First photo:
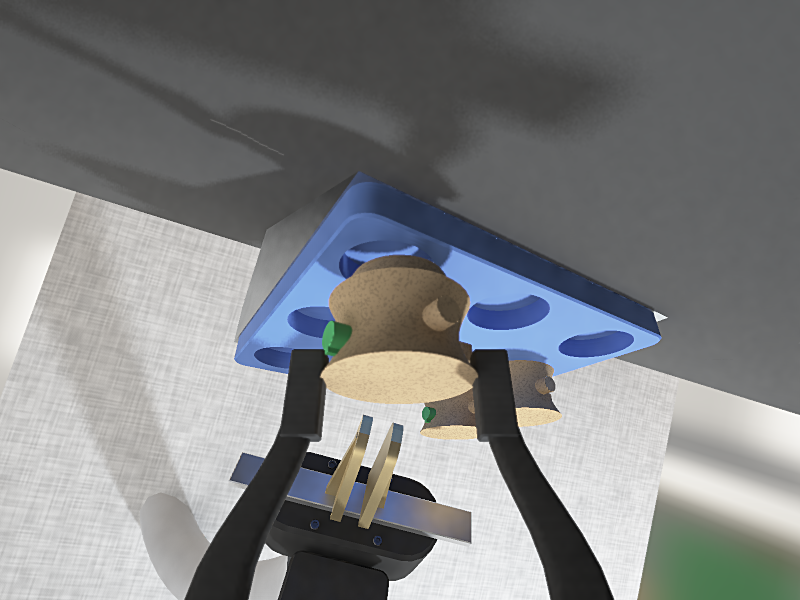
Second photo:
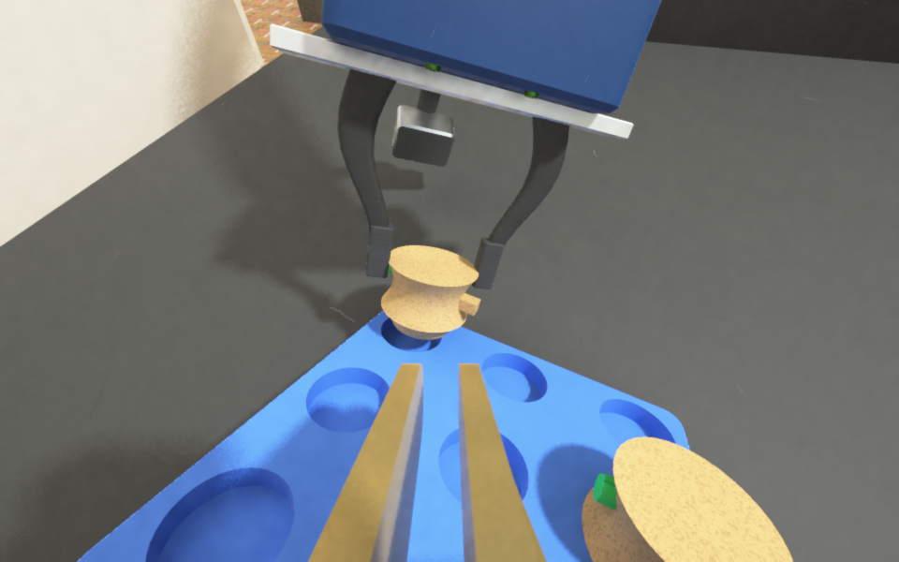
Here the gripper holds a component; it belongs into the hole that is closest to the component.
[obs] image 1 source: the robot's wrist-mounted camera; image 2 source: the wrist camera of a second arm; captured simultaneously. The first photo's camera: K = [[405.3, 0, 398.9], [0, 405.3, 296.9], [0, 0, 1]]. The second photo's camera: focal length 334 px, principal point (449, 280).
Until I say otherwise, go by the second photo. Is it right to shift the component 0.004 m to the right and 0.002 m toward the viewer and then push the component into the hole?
No. That move goes the wrong way. Move the component 0.004 m to the left and 0.002 m toward the viewer. Then push it straight in.
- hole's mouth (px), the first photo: (387, 269)
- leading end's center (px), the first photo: (399, 282)
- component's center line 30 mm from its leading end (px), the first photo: (399, 373)
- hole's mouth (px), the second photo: (411, 331)
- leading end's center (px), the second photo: (421, 321)
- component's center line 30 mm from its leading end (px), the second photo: (432, 268)
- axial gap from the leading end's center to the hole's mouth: 0.006 m
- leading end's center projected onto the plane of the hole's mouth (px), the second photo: (419, 330)
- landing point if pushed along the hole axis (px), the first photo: (399, 267)

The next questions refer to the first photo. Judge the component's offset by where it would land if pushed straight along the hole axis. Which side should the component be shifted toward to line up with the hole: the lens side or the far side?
the far side

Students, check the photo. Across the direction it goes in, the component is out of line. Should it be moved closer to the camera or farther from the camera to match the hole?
Farther
